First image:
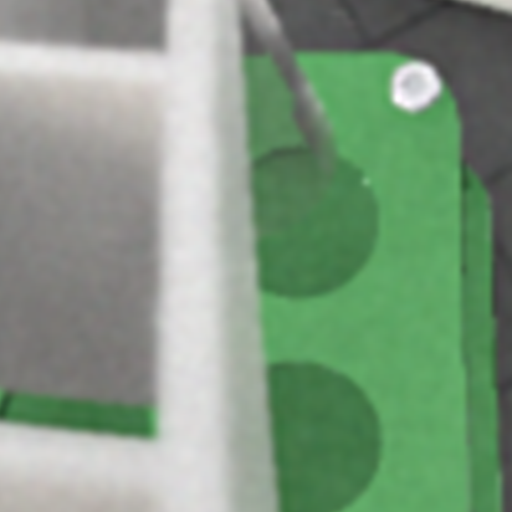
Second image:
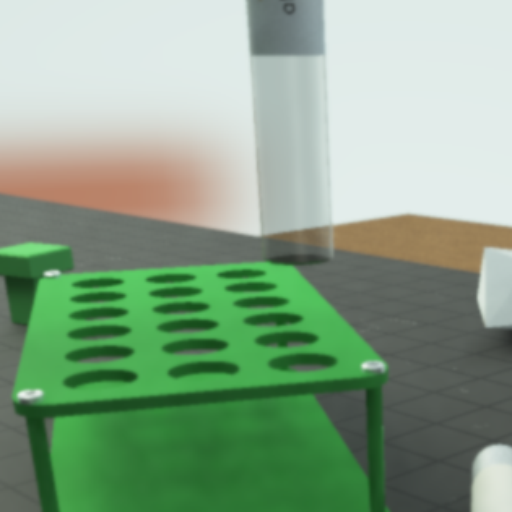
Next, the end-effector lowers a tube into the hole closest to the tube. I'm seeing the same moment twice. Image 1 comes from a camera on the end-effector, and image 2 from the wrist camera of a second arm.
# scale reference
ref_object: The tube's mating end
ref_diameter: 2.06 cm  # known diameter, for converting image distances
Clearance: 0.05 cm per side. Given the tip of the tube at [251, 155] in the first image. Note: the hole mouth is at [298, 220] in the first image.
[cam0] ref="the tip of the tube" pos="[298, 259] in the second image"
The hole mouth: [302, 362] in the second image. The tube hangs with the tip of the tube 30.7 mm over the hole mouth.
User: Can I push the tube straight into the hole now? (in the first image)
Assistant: Yes. It's lined up and straight, so push it straight in.

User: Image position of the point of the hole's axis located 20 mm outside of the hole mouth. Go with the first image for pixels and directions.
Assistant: [268, 182]

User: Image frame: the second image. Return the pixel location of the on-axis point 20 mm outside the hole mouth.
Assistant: [299, 296]

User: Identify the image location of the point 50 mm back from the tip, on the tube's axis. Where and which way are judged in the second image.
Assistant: [288, 73]

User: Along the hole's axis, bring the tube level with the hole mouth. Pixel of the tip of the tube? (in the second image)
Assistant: [304, 362]

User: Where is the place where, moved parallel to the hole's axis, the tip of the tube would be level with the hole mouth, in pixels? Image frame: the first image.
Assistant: [299, 218]
